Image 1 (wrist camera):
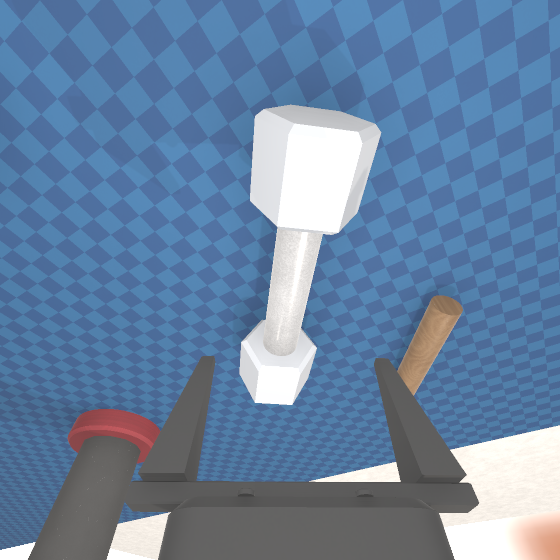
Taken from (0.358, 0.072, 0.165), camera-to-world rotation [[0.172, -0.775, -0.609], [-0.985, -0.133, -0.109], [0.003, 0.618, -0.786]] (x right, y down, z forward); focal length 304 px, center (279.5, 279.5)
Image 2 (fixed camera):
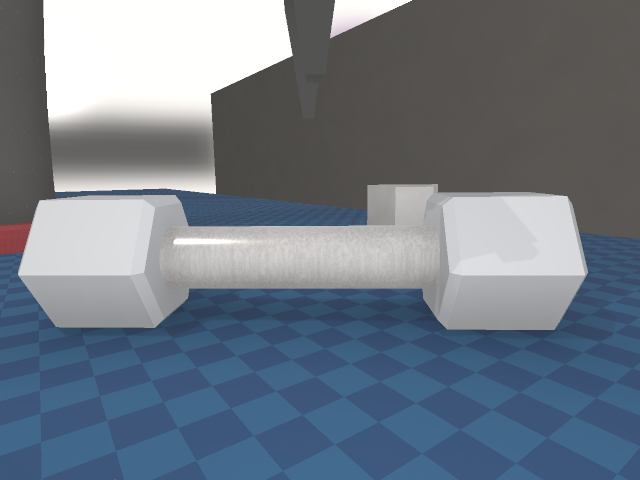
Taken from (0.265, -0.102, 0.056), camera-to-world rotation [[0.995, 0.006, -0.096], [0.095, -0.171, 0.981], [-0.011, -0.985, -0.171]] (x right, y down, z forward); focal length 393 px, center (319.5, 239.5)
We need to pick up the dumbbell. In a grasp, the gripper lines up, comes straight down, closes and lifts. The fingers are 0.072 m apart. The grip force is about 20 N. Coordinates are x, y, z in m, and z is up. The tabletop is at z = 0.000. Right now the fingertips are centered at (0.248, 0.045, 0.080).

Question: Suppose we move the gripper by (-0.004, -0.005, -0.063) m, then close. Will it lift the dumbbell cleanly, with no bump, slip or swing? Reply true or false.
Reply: true
